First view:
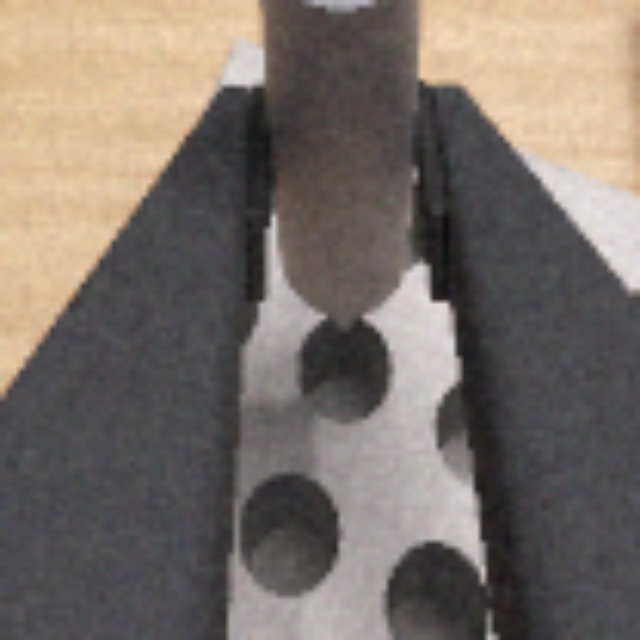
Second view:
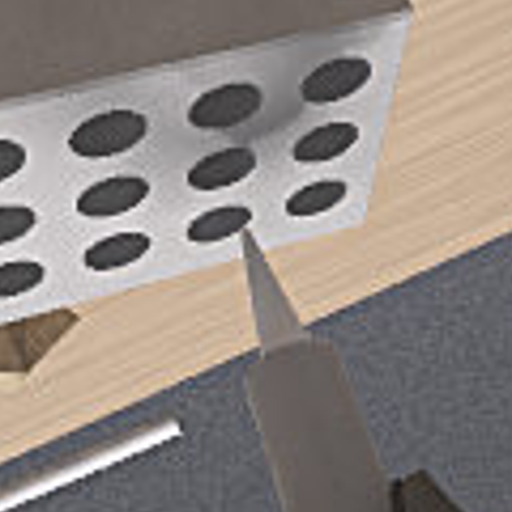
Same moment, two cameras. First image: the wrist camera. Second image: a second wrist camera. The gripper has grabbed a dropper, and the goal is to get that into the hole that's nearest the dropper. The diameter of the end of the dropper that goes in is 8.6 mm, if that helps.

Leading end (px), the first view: (344, 323)
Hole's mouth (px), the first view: (344, 367)
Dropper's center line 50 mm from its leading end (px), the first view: (342, 141)
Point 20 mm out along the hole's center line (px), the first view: (344, 308)
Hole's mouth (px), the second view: (222, 169)
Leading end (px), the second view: (244, 230)
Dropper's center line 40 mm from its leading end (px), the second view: (328, 473)
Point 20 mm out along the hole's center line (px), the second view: (258, 274)
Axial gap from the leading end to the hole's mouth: 11.5 mm
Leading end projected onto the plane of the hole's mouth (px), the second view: (224, 172)
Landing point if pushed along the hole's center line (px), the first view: (344, 356)

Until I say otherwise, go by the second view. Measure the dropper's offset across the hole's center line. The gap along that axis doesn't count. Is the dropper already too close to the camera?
No

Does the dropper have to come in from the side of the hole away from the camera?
Yes

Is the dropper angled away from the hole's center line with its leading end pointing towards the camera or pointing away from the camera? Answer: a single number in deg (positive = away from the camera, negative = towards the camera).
0

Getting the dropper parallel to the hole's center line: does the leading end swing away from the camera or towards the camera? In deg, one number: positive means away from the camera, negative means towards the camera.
0
